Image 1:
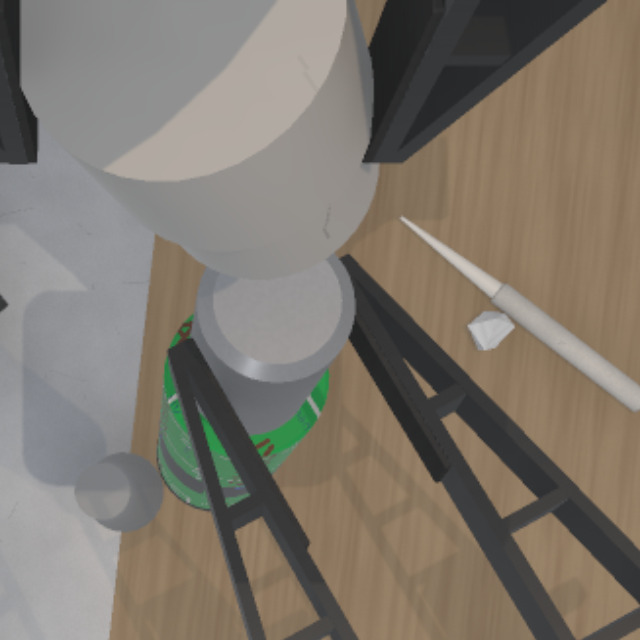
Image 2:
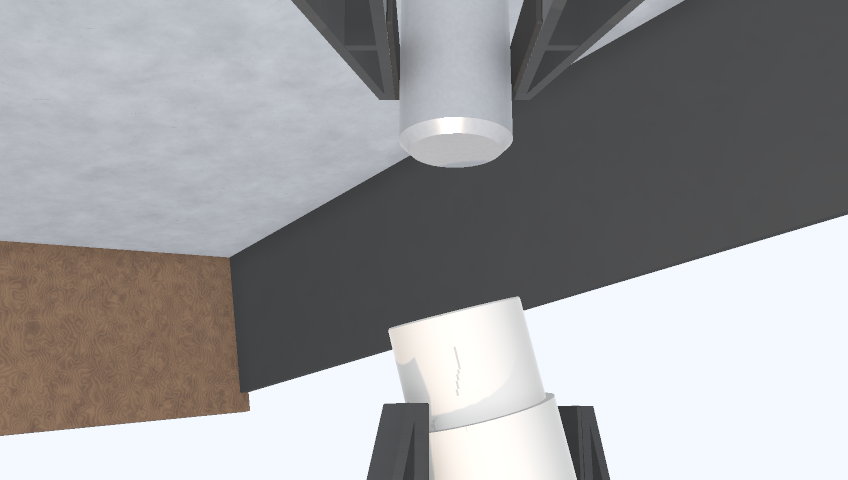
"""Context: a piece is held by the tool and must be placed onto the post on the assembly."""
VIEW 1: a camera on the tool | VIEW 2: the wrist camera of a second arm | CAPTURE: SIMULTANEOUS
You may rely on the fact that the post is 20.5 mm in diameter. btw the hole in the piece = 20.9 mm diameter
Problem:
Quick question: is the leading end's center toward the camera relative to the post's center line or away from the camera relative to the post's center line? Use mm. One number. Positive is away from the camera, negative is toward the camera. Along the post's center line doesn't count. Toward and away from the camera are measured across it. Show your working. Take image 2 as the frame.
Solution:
Image 2: leading end at (453,312), post at (455,151)
Image 1: leading end at (265,168), post at (277,300)
Let g be the gap along the axis, d the offset away from image 2's camera, and s the offset to the right in image 2
s ≈ -0.6 mm
In image 2 it looks 29.0 mm out along the axis: 0.93 g + 0.37 d = 29.0
In image 1 it looks -6.6 mm across the axis (right is positive): -0.8 d - 0.6 s = -6.6
Solving: g = 27.7 mm, d = 8.7 mm
So: 8.7
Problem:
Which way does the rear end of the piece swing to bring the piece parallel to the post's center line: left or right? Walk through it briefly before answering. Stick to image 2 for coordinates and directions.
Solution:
Leading end at (453,312)
20 mm back along its center line: (481,422)
If it were straight, that would be at (454,426)
The difference has a component of 27.1 px right
At about 5.7 px/mm, that's 27.1 / 5.7 = 4.8 mm
Its rear end leans asin(4.8 / 20) = 14° that way, so its leading end points left
So: left
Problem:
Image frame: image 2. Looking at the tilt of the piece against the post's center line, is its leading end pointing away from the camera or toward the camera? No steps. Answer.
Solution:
toward
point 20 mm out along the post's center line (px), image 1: (295,258)
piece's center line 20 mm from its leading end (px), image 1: (226,102)
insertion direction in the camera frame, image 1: [-0.02, 0.12, 0.99]
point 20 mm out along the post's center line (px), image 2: (456,260)
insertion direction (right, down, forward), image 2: [0.01, -0.97, 0.25]
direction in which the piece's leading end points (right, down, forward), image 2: [-0.24, -0.96, 0.13]
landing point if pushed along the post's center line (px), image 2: (452,168)
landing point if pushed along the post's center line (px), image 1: (245,241)
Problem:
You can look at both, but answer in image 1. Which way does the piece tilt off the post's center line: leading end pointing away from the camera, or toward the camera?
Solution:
away
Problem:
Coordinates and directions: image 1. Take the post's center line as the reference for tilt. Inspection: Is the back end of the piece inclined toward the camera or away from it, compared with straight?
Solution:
The back end is inclined 6° toward the camera.
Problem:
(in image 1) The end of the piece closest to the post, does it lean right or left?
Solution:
It leans right.
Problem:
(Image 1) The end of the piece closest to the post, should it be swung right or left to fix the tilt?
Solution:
It should be swung left.
